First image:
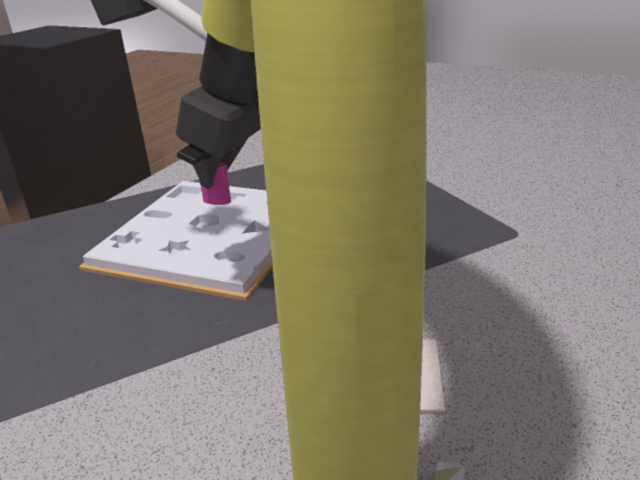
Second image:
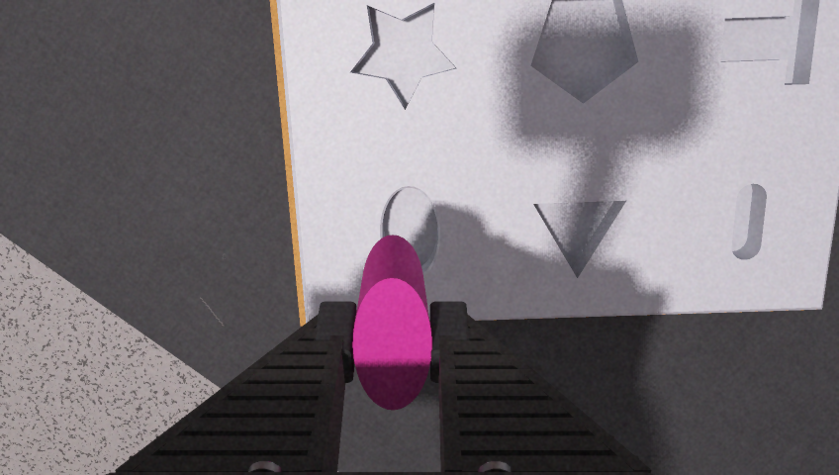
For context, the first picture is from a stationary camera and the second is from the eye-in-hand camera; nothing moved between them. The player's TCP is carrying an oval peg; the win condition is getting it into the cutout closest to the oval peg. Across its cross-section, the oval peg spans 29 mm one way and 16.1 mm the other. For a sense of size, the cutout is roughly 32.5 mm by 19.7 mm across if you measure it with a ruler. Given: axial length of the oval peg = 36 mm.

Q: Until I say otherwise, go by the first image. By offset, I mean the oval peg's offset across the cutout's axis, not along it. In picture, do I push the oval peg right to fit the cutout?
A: Yes
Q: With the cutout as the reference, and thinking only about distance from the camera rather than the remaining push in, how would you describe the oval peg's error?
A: Closer to the camera than the target
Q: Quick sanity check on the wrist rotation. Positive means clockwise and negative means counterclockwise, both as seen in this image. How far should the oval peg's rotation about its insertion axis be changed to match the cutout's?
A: -2°
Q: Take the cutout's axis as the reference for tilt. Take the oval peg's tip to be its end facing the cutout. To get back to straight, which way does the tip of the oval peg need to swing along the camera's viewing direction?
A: Away from the camera
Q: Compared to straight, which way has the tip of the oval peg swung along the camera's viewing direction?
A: Toward the camera
